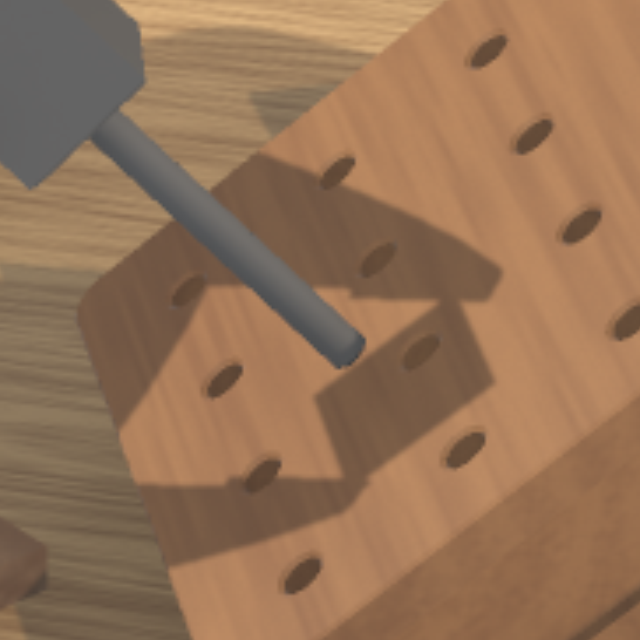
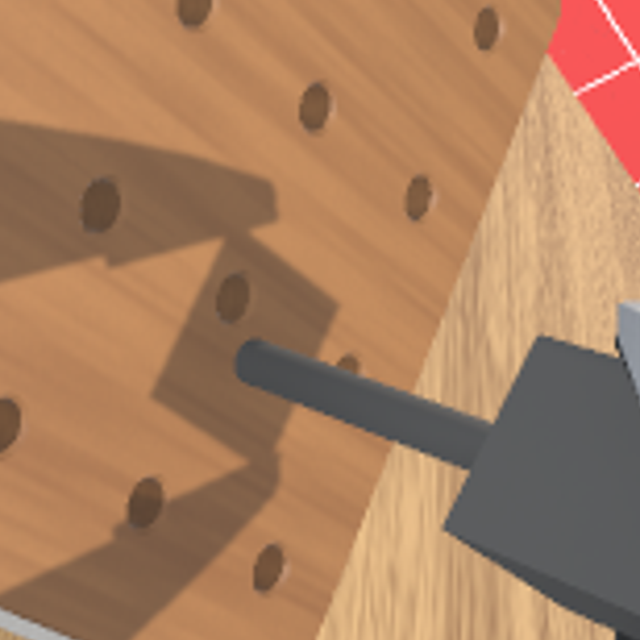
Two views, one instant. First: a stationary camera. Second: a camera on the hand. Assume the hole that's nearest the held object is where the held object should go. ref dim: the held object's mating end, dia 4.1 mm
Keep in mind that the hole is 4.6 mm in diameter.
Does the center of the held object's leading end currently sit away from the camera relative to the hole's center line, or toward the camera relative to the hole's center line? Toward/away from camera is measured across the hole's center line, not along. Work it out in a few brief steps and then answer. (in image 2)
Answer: Image 2: tip at [249, 360], hole at [236, 299]
Image 1: tip at [353, 355], hole at [418, 349]
Let g be the gap along the axis, d the offset away from image 2's camera, and s the offset downward in image 2
s ≈ 5.0 mm
In image 2 it looks 2.4 mm out along the axis: 0.76 g + 0.66 d - 0.01 s = 2.4
In image 1 it looks 3.9 mm out along the axis: 0.87 g - 0.5 d - 0.04 s = 3.9
Solving: g = 4.1 mm, d = -1.0 mm
Answer: Toward
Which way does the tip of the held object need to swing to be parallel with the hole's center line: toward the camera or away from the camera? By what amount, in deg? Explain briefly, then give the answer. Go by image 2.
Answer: Tip at [249, 360]
30 mm back along its center line: [480, 446]
If it were straight, that would be at [529, 436]
The difference has a component of 39.3 px toward the camera
At about 6.89 px/mm, that's 39.3 / 6.89 = 5.7 mm
Its rear end leans asin(5.7 / 30) = 11° that way, so its tip points away from the camera
Answer: 11° toward
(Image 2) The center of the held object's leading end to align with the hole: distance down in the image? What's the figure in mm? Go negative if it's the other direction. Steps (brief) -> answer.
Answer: Tip at [249, 360], hole at [236, 299]
Gap along the axis ≈ 4.1 mm
Pushed straight in, it lands at [216, 351]
Its miss has a component of 55.0 px down in the image
Scale that way ≈ 11.04 px/mm
Offset = 55.0 / 11.04 = 5.0 mm
Answer: -5.0
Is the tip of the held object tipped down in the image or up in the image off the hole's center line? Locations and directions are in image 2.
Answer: Up
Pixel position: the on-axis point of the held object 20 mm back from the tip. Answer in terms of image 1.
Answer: [211, 224]
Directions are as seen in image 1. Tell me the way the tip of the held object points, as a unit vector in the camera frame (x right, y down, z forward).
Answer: [0.73, 0.62, 0.28]
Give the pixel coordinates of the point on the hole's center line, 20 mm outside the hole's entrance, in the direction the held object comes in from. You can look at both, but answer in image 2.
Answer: [410, 342]
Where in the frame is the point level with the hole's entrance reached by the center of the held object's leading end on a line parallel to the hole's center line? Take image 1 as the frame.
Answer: [377, 382]
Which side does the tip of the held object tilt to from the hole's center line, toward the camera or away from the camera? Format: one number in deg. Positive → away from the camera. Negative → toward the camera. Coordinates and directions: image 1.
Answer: -11
